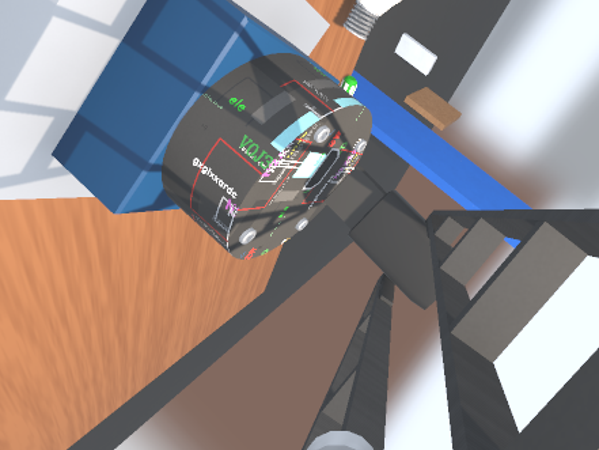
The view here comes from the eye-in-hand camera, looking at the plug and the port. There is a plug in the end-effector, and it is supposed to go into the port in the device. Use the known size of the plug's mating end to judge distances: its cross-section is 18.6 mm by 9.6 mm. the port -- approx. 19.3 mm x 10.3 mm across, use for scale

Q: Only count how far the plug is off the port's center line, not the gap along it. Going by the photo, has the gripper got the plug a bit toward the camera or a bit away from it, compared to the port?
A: A bit toward the camera, 8.6 mm.

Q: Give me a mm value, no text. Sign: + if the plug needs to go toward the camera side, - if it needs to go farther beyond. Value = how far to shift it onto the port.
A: -8.6

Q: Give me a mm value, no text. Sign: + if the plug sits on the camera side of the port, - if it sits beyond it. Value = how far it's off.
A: 8.6

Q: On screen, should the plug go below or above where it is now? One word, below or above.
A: below

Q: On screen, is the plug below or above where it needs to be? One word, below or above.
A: above

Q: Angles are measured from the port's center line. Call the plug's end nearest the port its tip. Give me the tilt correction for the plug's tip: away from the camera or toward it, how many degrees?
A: Away from the camera, 3.5°

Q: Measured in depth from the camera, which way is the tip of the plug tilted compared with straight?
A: Toward the camera

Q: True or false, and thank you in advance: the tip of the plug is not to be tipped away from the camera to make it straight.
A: False

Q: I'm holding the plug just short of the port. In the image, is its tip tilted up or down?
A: Up

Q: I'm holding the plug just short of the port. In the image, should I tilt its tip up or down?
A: Down
